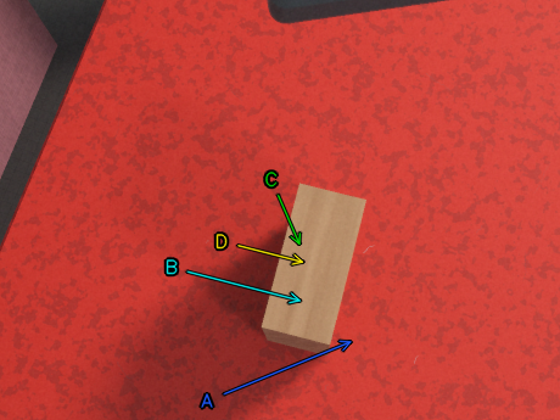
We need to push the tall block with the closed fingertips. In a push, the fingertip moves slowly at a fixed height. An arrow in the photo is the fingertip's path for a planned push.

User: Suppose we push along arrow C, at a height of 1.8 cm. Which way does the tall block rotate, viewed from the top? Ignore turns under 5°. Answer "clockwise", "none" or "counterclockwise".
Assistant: clockwise
